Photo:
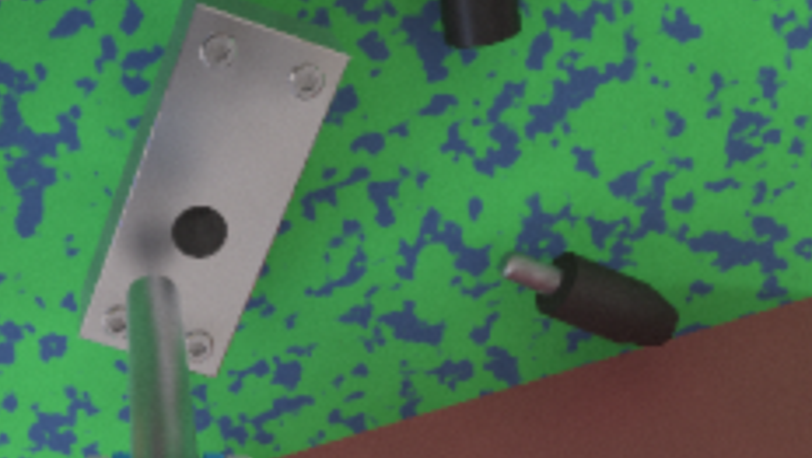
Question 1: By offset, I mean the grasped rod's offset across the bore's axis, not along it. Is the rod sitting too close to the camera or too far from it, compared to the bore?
Too far
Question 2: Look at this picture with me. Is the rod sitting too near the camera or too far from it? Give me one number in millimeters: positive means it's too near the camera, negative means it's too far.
-5.9 mm
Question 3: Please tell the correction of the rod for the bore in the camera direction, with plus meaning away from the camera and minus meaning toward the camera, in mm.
-5.9 mm
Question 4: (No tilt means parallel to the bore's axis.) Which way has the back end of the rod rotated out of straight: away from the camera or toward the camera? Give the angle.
Away from the camera, 4°
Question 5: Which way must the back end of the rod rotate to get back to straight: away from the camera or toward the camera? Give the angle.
Toward the camera, 4°
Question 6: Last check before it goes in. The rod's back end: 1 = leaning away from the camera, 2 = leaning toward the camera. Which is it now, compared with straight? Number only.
1
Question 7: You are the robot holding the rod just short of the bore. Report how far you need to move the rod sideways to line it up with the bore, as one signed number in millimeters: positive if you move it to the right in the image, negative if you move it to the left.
+8.7 mm
